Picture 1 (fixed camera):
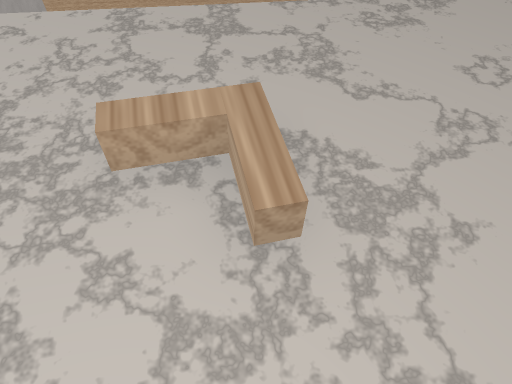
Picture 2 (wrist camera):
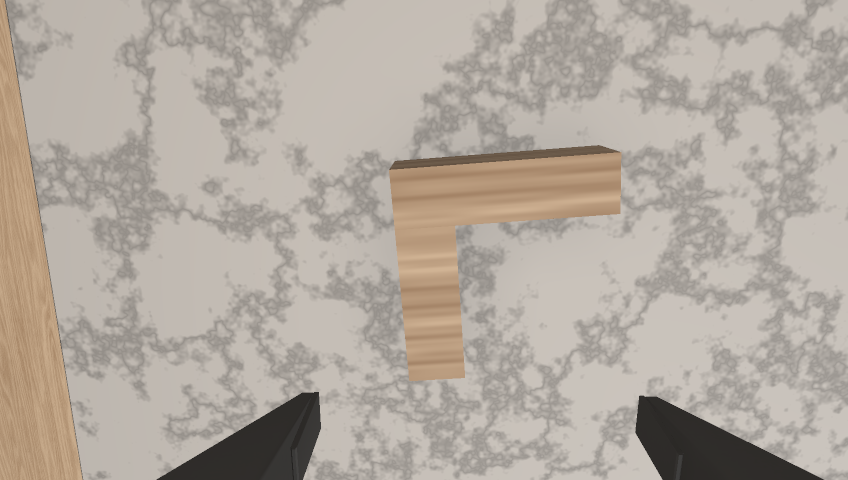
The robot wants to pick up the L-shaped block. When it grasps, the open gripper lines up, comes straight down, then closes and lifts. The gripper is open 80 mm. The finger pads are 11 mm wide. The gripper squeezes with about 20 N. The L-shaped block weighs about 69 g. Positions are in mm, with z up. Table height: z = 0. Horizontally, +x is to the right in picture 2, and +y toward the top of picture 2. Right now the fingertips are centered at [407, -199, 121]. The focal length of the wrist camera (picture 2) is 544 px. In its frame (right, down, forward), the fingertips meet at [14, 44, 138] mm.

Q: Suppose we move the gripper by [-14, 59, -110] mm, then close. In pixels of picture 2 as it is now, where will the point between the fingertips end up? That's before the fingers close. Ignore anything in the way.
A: [430, 140]

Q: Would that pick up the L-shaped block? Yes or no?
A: No

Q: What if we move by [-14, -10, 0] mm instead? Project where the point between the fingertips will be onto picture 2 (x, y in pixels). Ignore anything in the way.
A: [421, 444]

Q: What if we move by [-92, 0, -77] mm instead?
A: [230, 298]

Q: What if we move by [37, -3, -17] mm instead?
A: [604, 391]

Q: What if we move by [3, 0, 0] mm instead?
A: [490, 412]

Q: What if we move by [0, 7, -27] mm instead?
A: [471, 339]

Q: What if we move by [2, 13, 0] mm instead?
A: [486, 365]

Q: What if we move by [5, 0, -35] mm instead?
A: [486, 348]

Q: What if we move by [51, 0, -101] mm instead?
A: [579, 280]
